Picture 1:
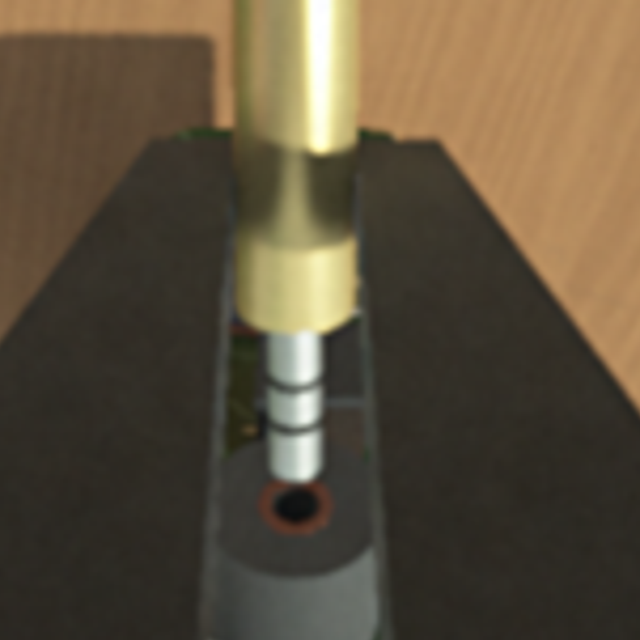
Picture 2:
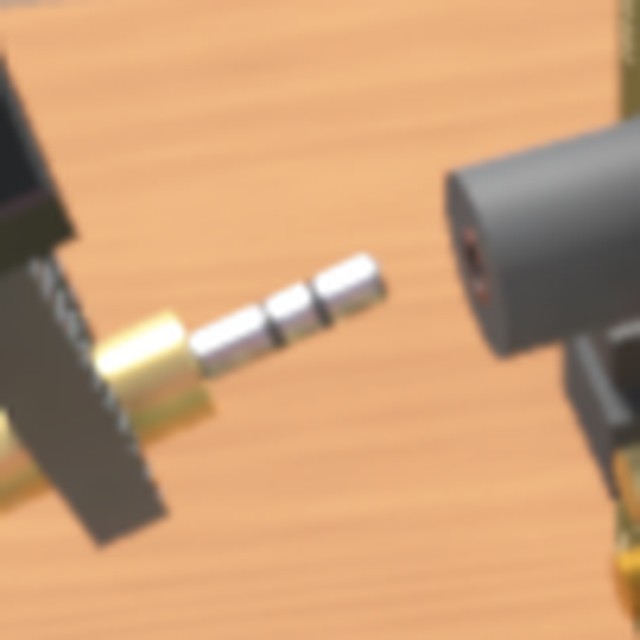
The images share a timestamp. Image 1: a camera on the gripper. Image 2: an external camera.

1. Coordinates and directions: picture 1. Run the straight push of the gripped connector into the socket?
Not yet. Tilt the gripped connector's tail end 15.1° toward the viewer, pivoting on its tip. Move the gripped connector 2.0 mm away from the viewer. Then guide it straight in.
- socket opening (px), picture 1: (295, 504)
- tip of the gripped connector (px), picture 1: (294, 470)
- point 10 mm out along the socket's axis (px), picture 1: (297, 420)
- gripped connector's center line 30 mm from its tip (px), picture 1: (294, 82)
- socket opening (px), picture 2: (475, 265)
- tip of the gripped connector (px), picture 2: (382, 275)
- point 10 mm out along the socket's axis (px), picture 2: (336, 304)
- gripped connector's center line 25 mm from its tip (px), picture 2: (49, 430)
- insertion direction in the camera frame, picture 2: [0.95, -0.26, 0.17]
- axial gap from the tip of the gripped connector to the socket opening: 6.7 mm
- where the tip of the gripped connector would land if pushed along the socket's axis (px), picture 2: (475, 249)
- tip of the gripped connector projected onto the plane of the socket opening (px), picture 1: (293, 526)

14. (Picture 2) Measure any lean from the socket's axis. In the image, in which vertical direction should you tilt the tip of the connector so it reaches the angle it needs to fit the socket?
Down

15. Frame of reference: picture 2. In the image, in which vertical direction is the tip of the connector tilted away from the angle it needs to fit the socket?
Up
